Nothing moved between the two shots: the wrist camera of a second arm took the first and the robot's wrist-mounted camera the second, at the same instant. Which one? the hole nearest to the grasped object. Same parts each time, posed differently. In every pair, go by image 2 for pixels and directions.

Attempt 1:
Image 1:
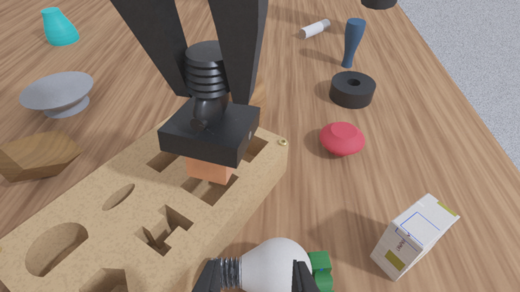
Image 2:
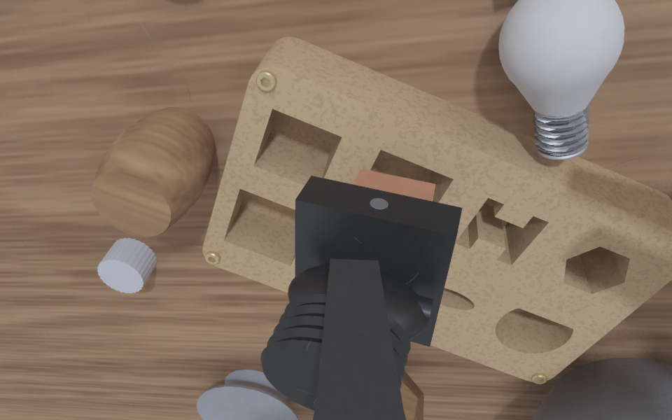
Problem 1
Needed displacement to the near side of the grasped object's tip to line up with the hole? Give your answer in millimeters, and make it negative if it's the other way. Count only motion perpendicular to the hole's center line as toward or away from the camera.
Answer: -4.0
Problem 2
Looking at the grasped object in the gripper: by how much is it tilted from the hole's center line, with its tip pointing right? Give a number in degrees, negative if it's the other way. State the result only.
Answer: 9
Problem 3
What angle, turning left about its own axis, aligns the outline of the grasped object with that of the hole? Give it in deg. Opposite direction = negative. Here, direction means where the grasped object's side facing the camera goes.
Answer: -18
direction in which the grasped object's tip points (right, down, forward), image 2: [0.30, -0.55, 0.78]

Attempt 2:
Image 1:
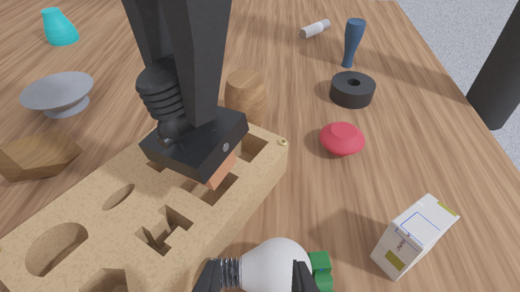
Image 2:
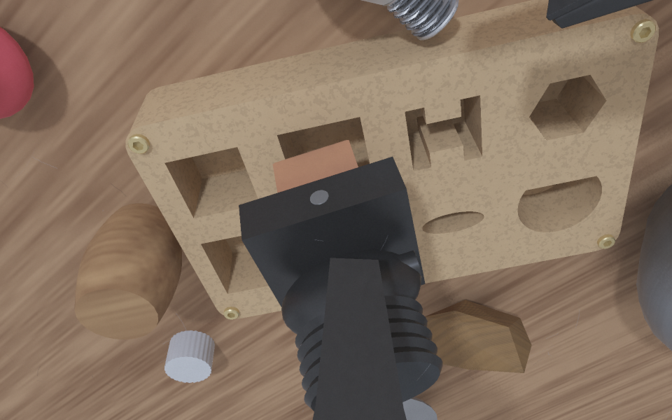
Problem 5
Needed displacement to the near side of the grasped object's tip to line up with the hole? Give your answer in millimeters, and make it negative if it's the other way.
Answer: 0.5
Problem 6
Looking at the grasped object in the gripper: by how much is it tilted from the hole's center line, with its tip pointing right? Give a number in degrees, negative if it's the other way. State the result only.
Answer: -7
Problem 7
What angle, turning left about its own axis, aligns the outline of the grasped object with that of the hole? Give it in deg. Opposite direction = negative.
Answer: -2
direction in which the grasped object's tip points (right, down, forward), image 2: [-0.19, -0.69, 0.69]

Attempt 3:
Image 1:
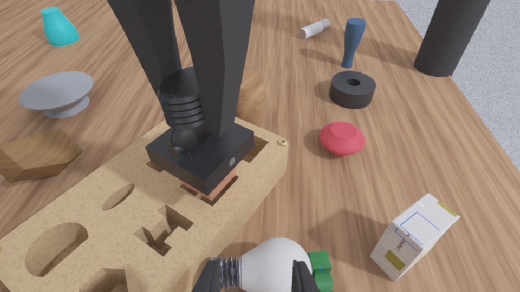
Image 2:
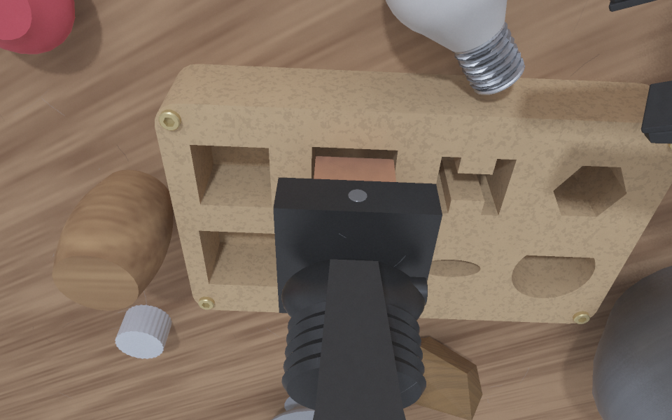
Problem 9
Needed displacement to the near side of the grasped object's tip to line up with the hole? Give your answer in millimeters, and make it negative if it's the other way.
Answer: 0.0
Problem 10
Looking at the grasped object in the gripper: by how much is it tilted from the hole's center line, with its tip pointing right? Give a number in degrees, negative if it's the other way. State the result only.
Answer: 0
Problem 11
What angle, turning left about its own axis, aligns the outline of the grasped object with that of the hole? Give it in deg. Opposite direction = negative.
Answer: 0
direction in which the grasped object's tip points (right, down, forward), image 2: [0.02, -0.66, 0.75]

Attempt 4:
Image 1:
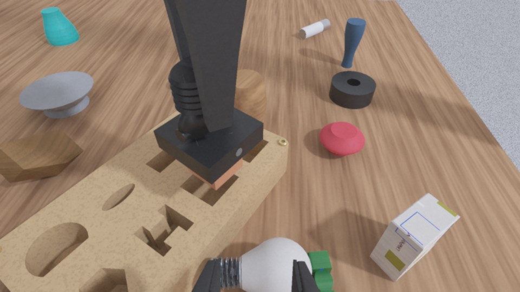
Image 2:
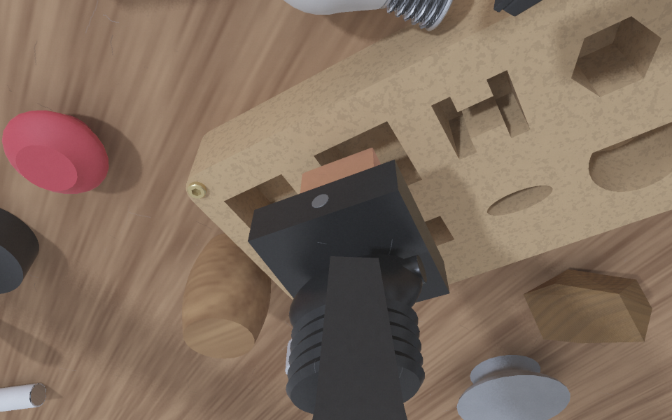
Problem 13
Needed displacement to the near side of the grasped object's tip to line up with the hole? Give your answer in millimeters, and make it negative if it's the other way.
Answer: 1.2
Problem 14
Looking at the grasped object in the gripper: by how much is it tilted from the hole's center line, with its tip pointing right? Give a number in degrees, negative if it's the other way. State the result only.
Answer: 1
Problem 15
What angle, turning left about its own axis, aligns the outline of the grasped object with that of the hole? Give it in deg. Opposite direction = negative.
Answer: 5
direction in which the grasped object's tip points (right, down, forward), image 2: [0.02, -0.66, 0.75]

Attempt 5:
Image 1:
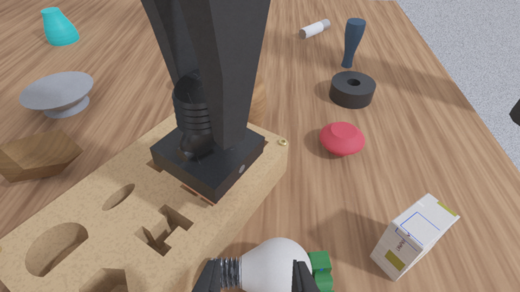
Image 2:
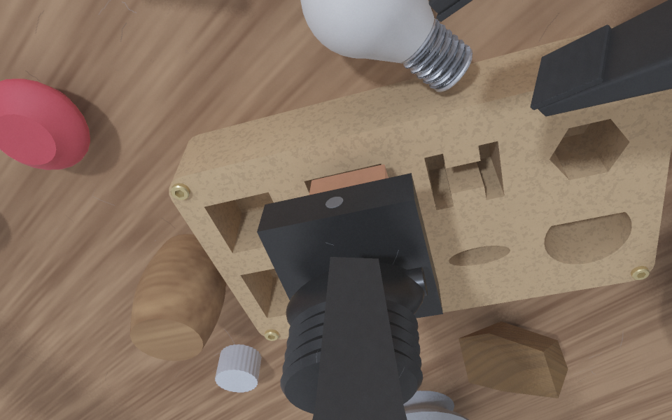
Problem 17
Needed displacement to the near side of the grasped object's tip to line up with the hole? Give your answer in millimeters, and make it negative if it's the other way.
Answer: -6.7
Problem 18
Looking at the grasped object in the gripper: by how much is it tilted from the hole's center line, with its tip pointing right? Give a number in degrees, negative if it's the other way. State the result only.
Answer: 2
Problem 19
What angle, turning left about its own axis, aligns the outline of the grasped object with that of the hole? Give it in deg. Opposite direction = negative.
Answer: 0
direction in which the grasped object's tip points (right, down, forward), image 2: [0.06, -0.58, 0.81]
